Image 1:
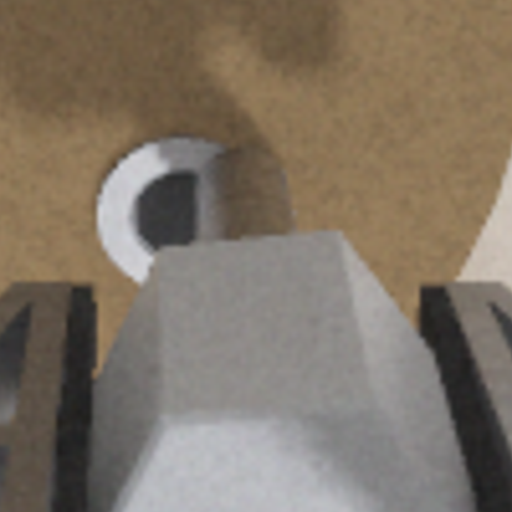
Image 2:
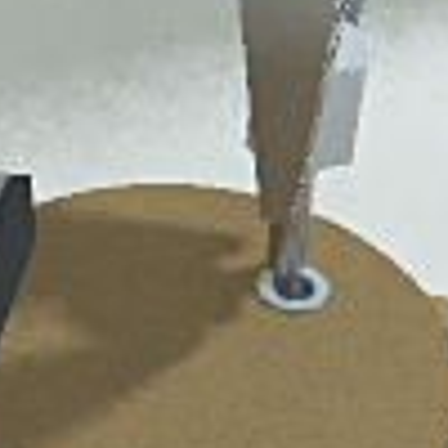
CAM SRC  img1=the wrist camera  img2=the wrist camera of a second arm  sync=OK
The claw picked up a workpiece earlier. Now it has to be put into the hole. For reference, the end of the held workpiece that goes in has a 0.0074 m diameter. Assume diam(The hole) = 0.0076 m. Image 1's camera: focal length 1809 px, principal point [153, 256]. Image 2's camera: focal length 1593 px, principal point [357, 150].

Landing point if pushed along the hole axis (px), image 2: [284, 268]
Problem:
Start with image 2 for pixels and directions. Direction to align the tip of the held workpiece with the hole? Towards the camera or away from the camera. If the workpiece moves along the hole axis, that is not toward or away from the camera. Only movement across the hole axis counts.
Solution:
Towards
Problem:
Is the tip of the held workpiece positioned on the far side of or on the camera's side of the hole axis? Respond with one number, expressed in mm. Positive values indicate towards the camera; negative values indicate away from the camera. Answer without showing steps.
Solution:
-5.1
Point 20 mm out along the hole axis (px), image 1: [185, 337]
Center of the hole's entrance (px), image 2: [293, 286]
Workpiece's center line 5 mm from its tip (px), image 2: [287, 246]
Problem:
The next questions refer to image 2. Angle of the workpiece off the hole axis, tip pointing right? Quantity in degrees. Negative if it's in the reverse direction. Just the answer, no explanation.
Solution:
0
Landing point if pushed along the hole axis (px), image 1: [241, 184]
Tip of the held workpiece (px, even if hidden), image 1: [241, 184]
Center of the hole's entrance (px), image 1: [181, 217]
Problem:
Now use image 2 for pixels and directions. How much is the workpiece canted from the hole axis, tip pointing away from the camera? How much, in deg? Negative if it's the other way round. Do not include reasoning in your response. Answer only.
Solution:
0
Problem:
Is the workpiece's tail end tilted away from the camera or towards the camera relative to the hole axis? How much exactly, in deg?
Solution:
0°
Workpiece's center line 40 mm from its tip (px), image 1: [271, 457]
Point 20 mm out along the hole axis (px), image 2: [305, 201]
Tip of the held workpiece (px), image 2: [284, 267]
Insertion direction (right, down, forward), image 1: [0.00, -0.44, 0.90]
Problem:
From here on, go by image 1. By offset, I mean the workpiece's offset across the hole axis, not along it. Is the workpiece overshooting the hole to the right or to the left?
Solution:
right
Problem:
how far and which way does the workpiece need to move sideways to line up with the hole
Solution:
4.9 mm left
